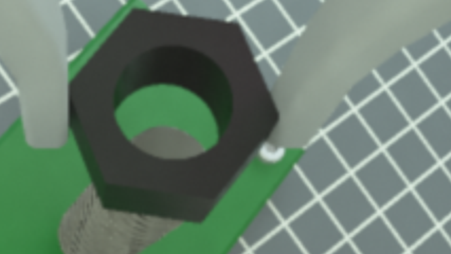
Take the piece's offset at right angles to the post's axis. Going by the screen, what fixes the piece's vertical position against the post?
Bring it lower
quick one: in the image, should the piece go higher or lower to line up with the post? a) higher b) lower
b
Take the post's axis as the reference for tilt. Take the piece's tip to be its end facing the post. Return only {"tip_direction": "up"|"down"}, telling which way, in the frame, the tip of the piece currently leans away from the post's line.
{"tip_direction": "up"}
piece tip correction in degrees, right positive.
-16
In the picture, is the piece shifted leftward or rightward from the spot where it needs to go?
It's shifted leftward.
